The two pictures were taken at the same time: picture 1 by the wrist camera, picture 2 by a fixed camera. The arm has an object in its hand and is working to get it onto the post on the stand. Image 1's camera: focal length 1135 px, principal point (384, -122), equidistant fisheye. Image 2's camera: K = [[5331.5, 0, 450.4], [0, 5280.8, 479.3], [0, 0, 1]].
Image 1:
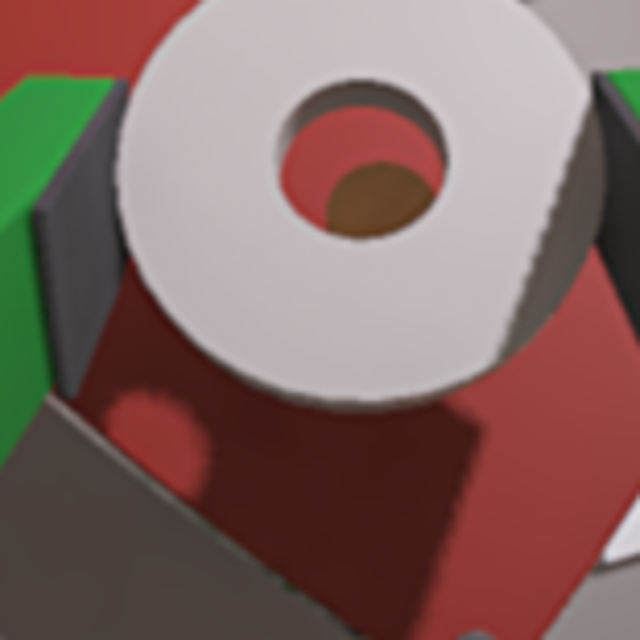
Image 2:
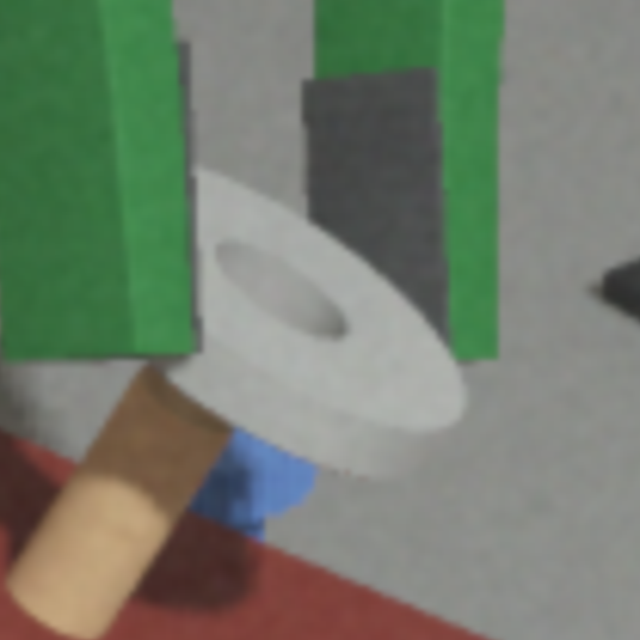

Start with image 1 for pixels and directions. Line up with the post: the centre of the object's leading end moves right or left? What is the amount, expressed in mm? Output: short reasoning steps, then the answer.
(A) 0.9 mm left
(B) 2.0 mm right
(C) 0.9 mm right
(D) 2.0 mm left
Leading end at (361, 182), post at (382, 214)
Gap along the axis ≈ 7.8 mm
Pushed straight on, it lands at (362, 207)
Its miss has a component of 20.8 px left
Scale that way ≈ 10.34 px/mm
Offset = 20.8 / 10.34 = 2.0 mm
So: B
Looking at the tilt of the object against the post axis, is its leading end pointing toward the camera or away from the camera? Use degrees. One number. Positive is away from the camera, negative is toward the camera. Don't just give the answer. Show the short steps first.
Leading end at (361, 182)
10 mm back along its center line: (361, 141)
If it were straight, that would be at (360, 145)
The difference has a component of 4.1 px away from the camera
At about 11.28 px/mm, that's 4.1 / 11.28 = 0.4 mm
Its rear end leans asin(0.4 / 10) = 2° that way, so its leading end points toward the camera
So: -2
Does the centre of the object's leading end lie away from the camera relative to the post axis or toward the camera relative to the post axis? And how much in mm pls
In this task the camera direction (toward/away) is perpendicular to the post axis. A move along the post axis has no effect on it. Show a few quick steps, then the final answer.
Image 1: leading end at (361, 182), post at (382, 214)
Image 2: leading end at (246, 340), post at (187, 399)
Let g be the gap along the axis, d the offset away from image 1's camera, and s the offset to the right in image 1
s ≈ -2.0 mm
In image 1 it looks 2.9 mm out along the axis: 0.28 g + 0.96 d + 0.03 s = 2.9
In image 2 it looks 7.8 mm out along the axis: 0.94 g - 0.18 d - 0.3 s = 7.8
Solving: g = 7.8 mm, d = 0.8 mm
So: away, 0.8 mm
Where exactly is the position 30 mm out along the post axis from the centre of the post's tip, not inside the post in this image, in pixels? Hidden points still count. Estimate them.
(387, 98)
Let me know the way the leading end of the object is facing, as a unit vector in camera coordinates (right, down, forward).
[-0.01, 0.58, 0.82]
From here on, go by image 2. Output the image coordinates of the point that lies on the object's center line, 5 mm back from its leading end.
(273, 301)
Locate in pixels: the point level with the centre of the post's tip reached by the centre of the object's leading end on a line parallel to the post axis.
(205, 404)
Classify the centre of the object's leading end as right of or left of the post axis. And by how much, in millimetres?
right, 1.7 mm
